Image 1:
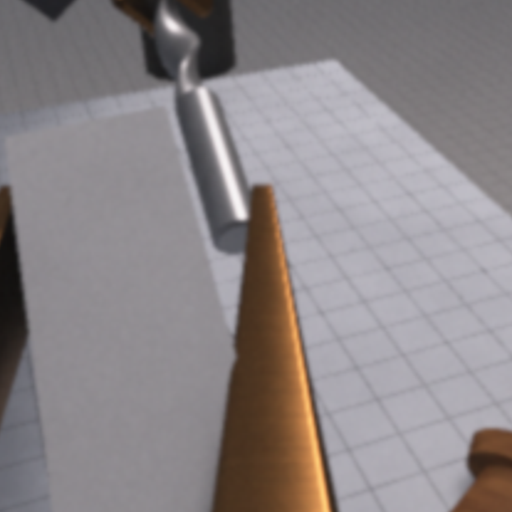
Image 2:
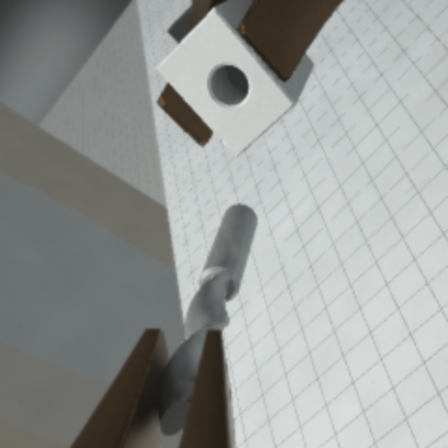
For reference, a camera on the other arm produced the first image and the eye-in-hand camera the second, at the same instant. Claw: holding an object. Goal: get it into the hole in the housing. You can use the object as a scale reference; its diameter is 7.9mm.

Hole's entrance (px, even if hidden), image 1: (99, 189)
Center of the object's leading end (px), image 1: (239, 240)
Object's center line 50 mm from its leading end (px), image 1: (177, 40)
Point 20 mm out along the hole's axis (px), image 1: (77, 82)
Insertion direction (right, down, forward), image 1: [0.31, 0.75, -0.58]
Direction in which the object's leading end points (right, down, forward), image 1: [0.31, 0.72, -0.63]
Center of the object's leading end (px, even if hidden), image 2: (241, 218)
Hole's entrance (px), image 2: (229, 86)
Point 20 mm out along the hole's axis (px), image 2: (209, 107)
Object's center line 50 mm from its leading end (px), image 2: (201, 338)
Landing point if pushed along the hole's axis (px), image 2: (243, 212)
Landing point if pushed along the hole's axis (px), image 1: (245, 260)

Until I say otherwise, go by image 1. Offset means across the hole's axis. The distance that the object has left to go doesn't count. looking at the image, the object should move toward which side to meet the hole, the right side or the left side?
the left side

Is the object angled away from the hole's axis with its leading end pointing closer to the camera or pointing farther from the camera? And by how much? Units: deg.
Closer, 3 degrees

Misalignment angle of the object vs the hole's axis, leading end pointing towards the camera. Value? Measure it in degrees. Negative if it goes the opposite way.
3

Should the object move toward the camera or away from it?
toward

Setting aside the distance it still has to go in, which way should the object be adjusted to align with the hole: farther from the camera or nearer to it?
Nearer

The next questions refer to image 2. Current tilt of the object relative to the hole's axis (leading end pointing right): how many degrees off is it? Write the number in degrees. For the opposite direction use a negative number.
-2

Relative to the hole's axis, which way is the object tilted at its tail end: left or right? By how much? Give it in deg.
Right, 2 degrees
